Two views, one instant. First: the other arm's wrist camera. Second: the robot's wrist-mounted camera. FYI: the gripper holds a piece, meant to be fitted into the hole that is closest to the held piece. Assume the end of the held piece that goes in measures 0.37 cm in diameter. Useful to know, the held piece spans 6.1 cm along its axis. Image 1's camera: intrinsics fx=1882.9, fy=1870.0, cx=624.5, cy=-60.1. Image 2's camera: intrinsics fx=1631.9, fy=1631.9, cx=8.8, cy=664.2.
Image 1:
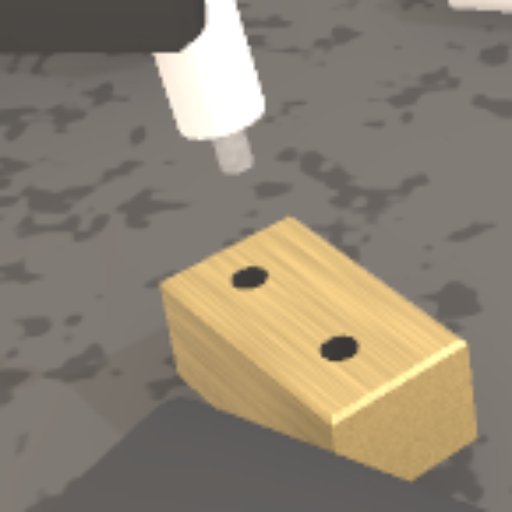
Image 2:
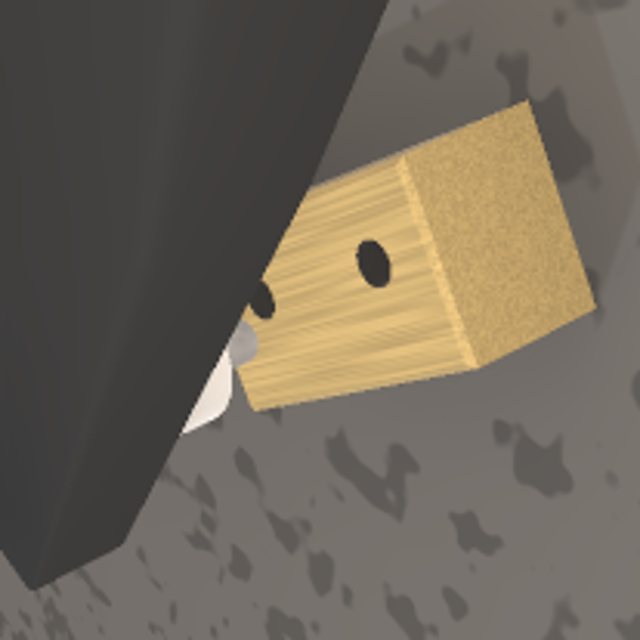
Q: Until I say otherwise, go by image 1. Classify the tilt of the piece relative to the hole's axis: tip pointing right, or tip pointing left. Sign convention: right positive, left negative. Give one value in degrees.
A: 7
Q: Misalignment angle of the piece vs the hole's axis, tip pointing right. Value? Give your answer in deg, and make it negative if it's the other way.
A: 7
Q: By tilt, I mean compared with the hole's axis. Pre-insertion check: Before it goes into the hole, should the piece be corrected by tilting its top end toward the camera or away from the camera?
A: Its top end should be tilted 8° toward the camera.
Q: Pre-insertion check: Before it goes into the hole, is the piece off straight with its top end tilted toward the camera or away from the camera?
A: Its top end is tilted 8° away from the camera.
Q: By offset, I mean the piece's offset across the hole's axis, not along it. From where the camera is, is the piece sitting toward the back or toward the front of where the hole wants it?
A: back
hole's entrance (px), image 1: (249, 278)
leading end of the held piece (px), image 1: (237, 166)
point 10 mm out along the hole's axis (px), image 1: (237, 208)
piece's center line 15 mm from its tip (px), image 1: (201, 49)
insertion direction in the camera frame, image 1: [0.04, 0.88, 0.47]
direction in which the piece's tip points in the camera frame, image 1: [0.19, 0.91, 0.37]
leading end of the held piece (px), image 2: (242, 340)
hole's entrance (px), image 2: (373, 263)
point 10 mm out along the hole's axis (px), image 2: (282, 305)
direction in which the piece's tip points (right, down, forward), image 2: [0.76, -0.40, 0.51]
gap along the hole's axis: 15.1 mm
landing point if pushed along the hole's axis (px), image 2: (380, 275)
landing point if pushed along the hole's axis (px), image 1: (255, 272)
